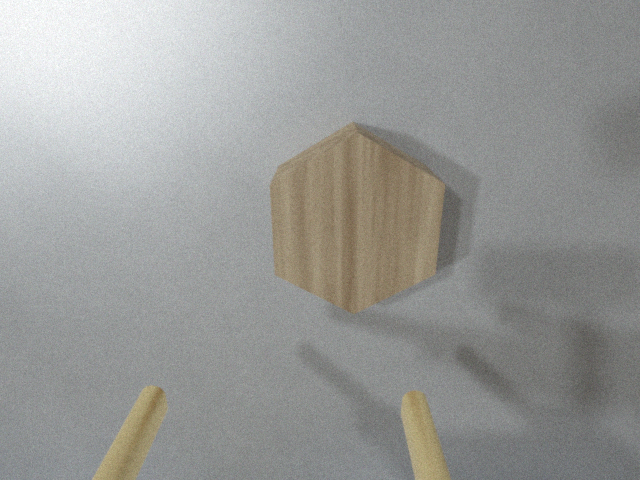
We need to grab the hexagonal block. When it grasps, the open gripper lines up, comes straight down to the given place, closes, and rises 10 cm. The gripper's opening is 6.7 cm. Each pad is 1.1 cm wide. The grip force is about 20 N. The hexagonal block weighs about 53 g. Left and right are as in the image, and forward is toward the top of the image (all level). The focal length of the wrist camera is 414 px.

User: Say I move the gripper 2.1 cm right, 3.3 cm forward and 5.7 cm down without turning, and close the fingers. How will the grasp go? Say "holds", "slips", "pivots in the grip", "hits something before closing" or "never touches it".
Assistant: holds

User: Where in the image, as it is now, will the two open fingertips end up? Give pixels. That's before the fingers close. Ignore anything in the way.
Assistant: (262, 221) and (438, 224)

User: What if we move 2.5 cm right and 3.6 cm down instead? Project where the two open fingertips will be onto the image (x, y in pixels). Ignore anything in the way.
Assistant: (270, 327) and (453, 330)

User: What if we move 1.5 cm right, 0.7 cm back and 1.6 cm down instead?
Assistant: (233, 380) and (436, 384)

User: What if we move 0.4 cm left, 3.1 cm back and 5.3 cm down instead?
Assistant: (211, 364) and (365, 367)

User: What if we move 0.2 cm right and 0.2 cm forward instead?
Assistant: (174, 393) and (409, 397)

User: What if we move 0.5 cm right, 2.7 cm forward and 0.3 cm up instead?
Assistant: (168, 328) and (431, 332)
